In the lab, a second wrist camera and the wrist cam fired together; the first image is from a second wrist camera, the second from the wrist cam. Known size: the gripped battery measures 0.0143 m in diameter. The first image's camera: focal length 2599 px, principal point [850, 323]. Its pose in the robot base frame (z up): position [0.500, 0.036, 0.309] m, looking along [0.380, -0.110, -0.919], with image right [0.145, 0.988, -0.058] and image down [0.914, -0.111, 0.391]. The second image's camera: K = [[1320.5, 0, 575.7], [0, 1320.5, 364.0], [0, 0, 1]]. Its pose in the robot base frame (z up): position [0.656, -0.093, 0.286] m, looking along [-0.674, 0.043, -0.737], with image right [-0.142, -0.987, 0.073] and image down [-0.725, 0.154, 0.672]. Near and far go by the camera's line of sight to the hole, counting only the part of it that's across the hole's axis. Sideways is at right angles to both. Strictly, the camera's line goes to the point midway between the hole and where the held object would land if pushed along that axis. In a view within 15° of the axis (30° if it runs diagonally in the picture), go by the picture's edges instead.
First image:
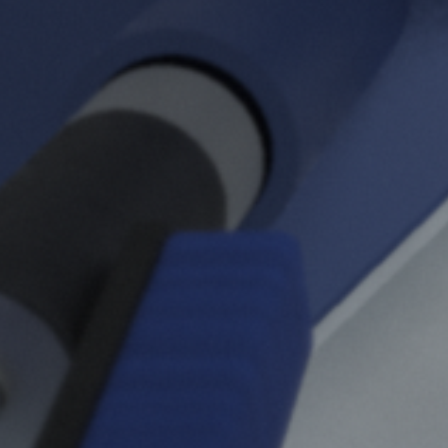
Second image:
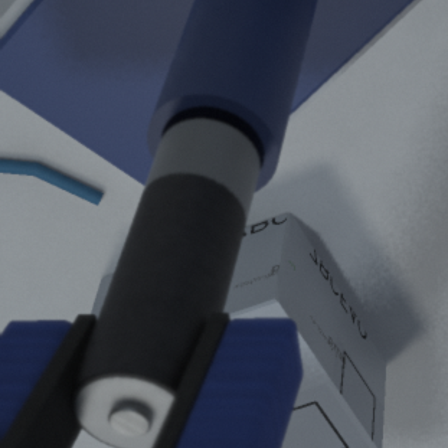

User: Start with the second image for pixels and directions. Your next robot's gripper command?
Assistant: It's lined up and straight, so slide it straight in.

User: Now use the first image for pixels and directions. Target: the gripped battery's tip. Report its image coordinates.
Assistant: [171, 155]

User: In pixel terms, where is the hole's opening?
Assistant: [179, 146]

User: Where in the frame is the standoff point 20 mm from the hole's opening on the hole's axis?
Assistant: [112, 222]

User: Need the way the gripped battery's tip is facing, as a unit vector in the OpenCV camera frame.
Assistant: [0.00, -0.34, 0.94]

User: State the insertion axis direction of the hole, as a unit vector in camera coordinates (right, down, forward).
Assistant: [-0.01, -0.33, 0.94]

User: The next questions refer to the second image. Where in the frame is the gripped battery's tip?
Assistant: [210, 158]

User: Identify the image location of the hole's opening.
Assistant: [213, 148]

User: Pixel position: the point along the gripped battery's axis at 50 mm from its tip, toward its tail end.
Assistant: [131, 415]

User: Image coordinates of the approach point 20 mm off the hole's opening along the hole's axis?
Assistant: [186, 237]

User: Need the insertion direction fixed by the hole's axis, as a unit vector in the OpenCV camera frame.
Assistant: [-0.01, -0.72, 0.70]

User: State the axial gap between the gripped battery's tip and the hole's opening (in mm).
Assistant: 2.5 mm

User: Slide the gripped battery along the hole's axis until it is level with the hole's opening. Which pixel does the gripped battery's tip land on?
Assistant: [213, 148]

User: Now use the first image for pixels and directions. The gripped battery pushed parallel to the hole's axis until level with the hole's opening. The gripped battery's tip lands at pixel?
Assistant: [178, 146]

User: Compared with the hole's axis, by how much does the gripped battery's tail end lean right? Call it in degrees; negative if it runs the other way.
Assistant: 0
